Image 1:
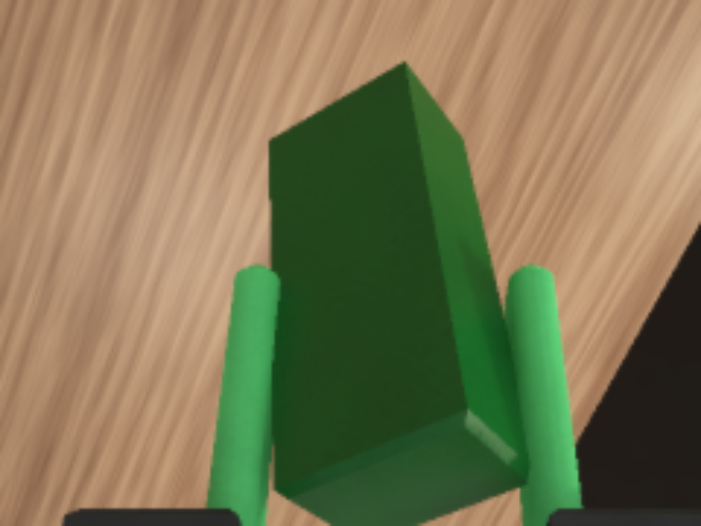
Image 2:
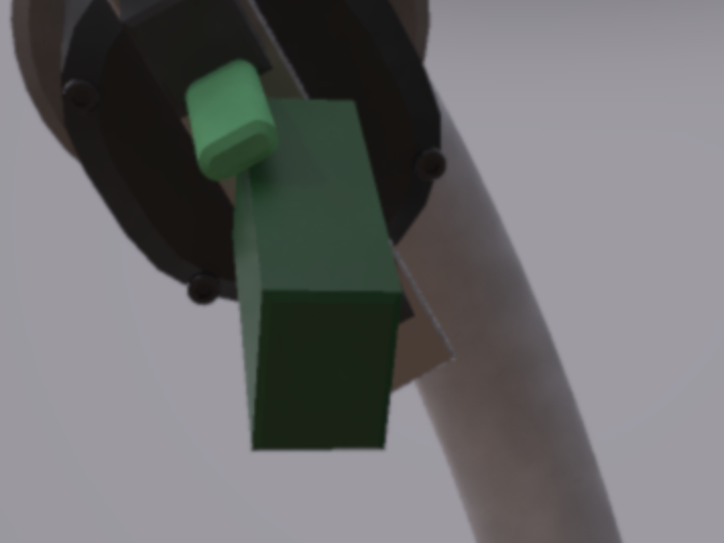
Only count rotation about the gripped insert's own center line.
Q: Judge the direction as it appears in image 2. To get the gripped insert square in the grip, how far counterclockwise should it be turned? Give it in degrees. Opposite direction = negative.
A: +32
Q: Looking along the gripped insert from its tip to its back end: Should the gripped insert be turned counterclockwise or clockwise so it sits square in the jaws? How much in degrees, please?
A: 32° counterclockwise
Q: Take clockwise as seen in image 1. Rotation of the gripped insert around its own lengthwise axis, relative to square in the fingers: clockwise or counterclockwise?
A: counterclockwise
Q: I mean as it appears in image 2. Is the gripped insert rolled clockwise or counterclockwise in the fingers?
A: clockwise
